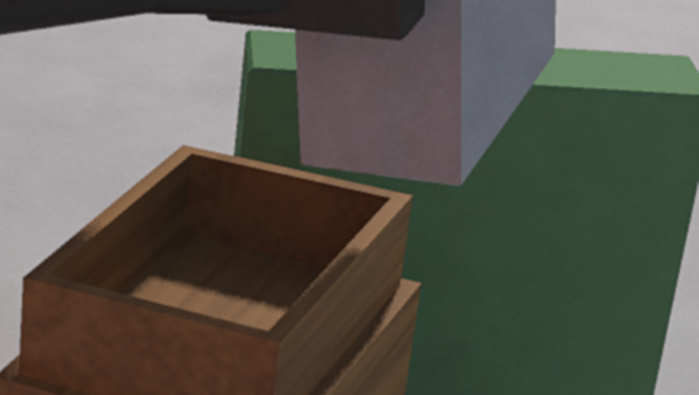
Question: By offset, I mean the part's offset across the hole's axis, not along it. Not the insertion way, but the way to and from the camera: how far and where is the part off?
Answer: 4.0 mm too far from the camera
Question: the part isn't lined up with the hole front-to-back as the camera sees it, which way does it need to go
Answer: forward, toward the camera
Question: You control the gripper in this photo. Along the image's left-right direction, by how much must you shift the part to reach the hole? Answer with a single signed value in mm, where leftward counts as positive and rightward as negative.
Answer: +20.6 mm
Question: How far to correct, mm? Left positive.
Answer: 20.6 mm
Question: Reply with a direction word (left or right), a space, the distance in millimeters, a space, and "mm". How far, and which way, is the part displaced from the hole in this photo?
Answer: right 20.6 mm
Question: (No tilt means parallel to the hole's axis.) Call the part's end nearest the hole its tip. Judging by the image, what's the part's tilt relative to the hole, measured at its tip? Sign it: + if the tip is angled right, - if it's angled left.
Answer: 8°
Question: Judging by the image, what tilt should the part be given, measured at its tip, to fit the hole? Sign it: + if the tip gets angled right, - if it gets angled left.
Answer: -8°
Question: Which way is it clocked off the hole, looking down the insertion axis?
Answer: Clockwise
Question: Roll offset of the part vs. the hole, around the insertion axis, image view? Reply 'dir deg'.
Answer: cw 2
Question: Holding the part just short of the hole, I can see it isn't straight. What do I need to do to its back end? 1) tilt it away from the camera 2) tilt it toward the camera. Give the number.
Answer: 1
